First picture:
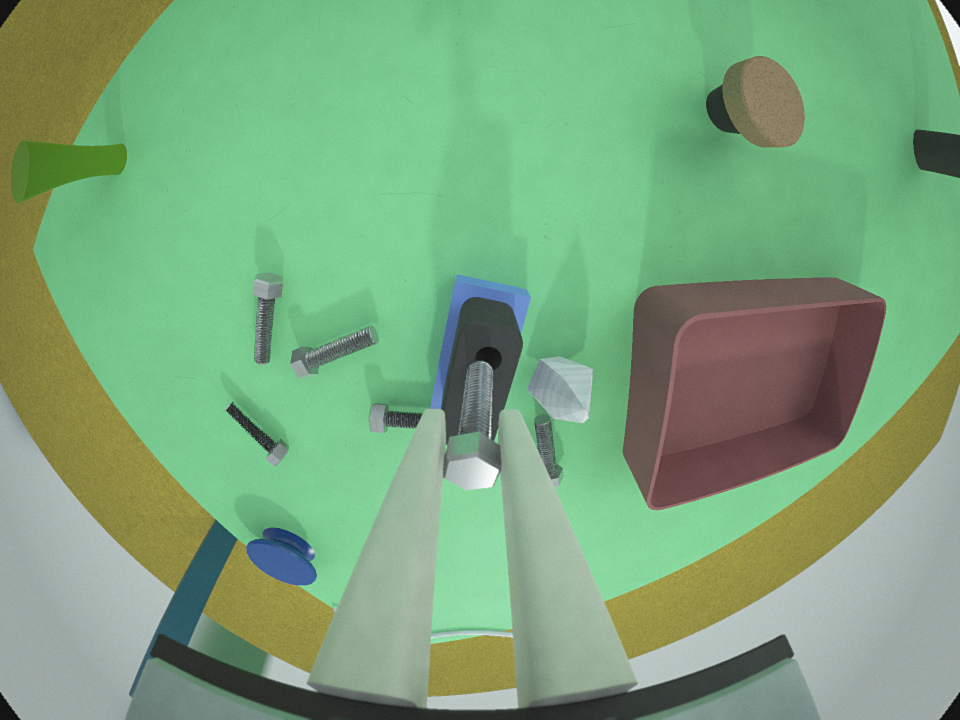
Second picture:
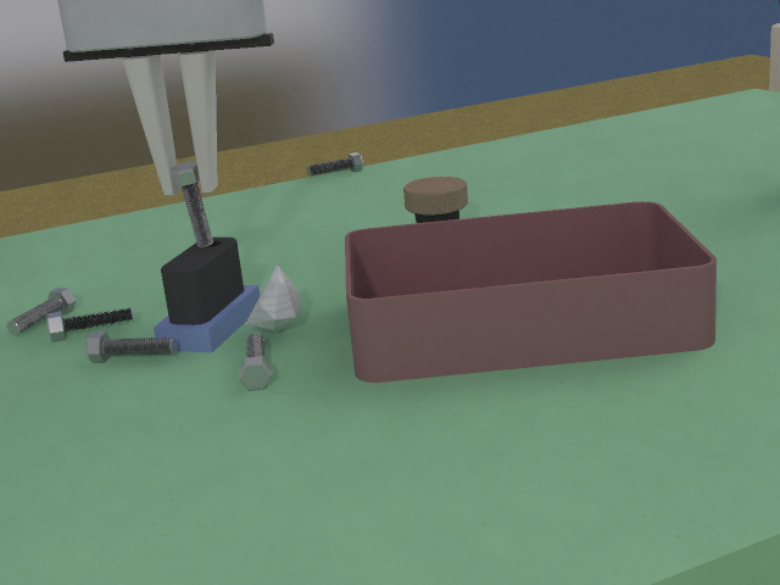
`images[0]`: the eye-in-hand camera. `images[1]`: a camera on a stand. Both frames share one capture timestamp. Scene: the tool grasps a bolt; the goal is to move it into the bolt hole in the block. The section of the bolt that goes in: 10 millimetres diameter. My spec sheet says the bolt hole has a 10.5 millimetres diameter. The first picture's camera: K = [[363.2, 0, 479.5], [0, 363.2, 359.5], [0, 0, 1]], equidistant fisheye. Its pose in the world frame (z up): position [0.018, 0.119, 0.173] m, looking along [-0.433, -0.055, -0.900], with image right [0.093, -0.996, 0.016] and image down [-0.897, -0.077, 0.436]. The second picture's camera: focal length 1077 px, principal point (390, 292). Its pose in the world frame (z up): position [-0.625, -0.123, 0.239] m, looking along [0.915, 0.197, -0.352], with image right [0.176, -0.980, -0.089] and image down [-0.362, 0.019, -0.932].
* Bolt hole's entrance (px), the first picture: (488, 359)
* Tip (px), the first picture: (480, 371)
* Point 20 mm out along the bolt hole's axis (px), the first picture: (490, 385)
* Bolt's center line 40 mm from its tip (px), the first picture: (473, 448)
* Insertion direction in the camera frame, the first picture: [-0.02, -0.44, 0.90]
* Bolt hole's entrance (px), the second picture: (212, 243)
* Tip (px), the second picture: (205, 243)
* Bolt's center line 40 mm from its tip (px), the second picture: (188, 182)
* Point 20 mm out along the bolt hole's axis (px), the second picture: (207, 212)
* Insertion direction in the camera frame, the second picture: [0.09, 0.93, 0.35]
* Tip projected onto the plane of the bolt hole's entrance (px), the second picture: (205, 246)
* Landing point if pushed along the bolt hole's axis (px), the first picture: (480, 369)

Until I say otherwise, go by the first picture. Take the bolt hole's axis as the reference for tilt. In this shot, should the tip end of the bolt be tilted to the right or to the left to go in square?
It should be tilted to the left.

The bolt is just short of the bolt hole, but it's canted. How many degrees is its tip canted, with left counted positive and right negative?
-4°

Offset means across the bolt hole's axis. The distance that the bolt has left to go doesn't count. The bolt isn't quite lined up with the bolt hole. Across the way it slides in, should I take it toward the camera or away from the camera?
toward

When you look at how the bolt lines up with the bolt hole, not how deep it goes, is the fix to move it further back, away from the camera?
No

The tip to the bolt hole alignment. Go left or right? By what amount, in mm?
Right, 3 mm

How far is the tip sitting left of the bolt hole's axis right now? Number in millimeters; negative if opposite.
3

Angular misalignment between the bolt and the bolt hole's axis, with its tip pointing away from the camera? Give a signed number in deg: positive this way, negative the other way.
-7

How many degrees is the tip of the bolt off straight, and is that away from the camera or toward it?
7°, toward the camera
